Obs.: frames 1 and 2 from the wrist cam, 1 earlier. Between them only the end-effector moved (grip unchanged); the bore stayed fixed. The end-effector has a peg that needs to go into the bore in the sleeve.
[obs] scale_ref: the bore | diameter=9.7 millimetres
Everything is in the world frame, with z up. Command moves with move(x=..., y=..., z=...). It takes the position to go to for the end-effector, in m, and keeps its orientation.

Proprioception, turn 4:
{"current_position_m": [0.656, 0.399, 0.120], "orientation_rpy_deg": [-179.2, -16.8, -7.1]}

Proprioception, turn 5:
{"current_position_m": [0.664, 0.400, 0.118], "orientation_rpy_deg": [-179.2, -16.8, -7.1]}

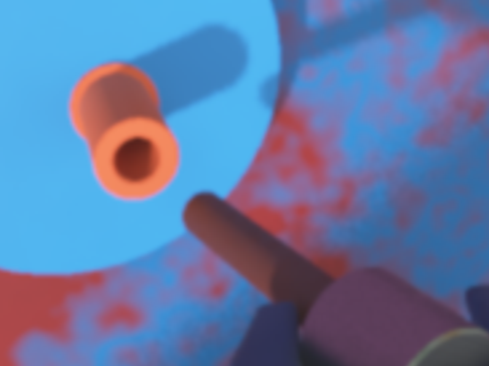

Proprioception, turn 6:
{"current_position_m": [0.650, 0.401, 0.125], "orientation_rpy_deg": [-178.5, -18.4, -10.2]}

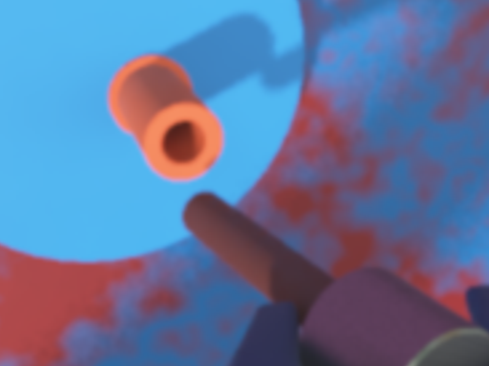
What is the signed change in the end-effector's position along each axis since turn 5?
[-0.014, 0.001, 0.007]
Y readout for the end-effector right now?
0.401 m
